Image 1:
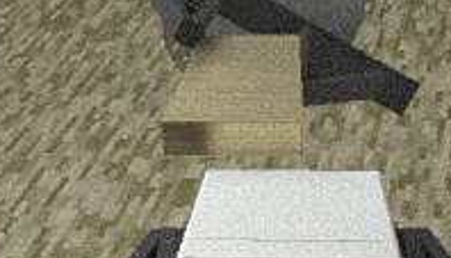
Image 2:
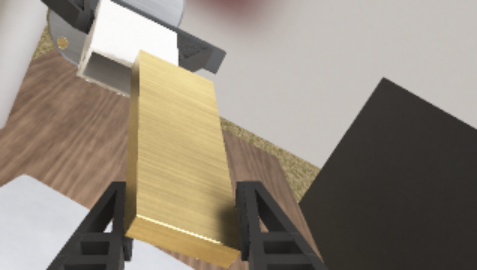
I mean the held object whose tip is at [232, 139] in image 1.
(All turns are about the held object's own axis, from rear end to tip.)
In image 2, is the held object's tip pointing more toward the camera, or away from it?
away

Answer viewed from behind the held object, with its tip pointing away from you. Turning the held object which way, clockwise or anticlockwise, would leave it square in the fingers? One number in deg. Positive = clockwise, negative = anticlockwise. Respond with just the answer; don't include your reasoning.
-28
